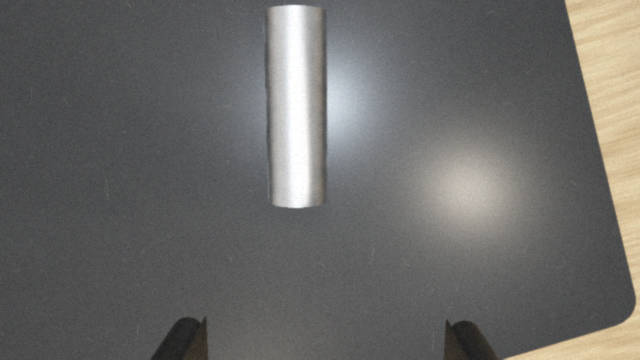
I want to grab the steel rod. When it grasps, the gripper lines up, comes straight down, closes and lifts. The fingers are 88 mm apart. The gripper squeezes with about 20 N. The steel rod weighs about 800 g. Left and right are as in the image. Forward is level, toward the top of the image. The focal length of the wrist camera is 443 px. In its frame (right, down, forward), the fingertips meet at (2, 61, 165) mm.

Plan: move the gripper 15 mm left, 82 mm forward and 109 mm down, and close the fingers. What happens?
It's held firmly, and lifts cleanly.

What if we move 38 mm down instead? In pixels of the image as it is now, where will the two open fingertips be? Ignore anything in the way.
(229, 297) and (422, 299)

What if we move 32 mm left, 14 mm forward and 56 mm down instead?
(173, 254) and (351, 256)

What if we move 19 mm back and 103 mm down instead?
(254, 279) and (398, 281)
